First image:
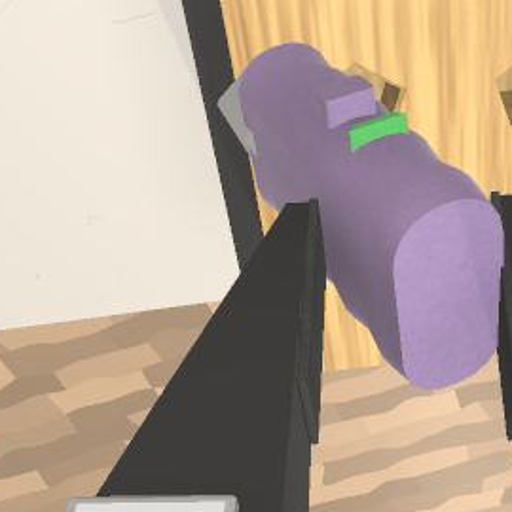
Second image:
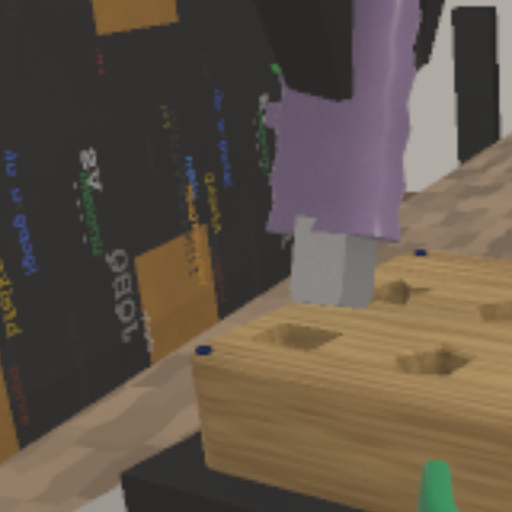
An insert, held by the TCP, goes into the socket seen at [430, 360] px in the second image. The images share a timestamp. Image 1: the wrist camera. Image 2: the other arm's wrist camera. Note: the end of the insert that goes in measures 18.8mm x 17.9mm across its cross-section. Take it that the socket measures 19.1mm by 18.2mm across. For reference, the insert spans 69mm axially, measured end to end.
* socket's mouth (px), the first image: [357, 109]
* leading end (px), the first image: [263, 99]
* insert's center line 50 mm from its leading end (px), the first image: [384, 228]
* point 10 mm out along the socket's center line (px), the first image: [361, 133]
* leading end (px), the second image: [326, 305]
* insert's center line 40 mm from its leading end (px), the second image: [342, 122]
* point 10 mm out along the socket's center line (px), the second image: [427, 319]
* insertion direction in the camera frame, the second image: [0.04, 0.92, 0.39]
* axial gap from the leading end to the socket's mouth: 16.9 mm
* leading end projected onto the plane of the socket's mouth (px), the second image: [333, 376]
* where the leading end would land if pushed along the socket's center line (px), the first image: [262, 58]
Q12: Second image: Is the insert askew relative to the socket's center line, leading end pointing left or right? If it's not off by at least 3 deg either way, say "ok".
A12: left
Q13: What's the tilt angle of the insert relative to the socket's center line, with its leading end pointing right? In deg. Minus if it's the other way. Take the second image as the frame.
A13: -10
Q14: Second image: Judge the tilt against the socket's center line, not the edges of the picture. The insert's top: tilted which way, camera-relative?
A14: Away from the camera.
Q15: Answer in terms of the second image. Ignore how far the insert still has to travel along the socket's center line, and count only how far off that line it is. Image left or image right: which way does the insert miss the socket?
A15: Image left
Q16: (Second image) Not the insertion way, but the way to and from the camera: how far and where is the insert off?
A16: 5.9 mm too close to the camera
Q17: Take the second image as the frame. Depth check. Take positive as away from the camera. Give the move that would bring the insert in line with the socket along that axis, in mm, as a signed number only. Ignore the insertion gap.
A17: +5.9
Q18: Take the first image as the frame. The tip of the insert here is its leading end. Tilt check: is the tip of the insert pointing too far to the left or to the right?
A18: left
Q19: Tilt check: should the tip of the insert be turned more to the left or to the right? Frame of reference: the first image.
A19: right
